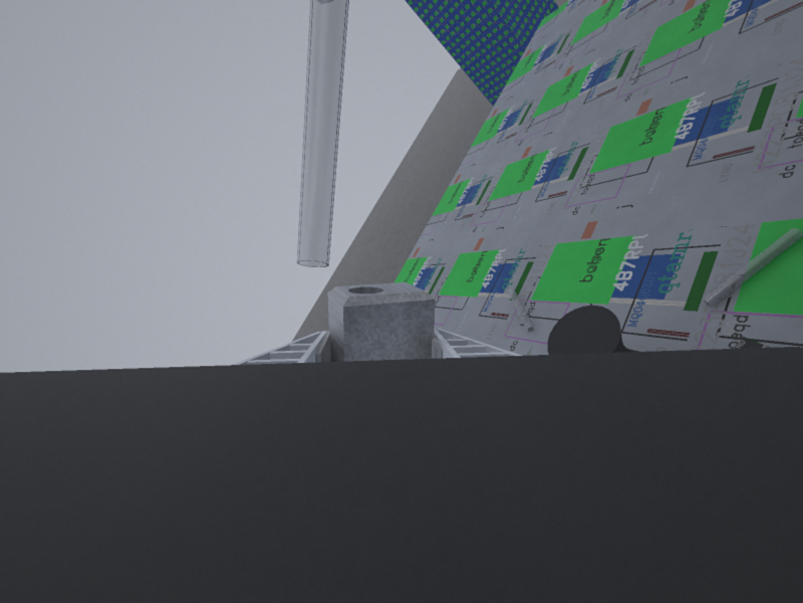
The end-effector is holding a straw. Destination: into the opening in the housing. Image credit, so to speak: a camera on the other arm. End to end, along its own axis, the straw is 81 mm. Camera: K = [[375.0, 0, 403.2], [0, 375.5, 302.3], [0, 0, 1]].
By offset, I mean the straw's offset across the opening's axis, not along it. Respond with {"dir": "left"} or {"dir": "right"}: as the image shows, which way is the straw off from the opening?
{"dir": "left"}

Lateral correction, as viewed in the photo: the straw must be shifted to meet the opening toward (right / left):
Right

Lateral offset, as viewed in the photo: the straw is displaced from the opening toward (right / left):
Left

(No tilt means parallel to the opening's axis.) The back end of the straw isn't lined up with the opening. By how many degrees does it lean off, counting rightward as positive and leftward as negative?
+6.2°

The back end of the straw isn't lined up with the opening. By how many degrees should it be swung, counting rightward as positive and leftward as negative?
-6.2°

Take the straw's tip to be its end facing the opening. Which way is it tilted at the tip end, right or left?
left

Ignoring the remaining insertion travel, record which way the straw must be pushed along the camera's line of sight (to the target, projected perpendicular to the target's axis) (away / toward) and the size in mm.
Away, 14.8 mm

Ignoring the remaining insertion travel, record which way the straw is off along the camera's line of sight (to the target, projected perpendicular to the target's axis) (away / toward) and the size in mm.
Toward, 14.8 mm

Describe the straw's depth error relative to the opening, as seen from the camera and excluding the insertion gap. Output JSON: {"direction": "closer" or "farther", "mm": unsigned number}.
{"direction": "closer", "mm": 14.8}

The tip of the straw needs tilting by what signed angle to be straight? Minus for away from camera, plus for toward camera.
+4.4°

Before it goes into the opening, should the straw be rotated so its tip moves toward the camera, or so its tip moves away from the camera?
It should be rotated so its tip moves toward the camera.
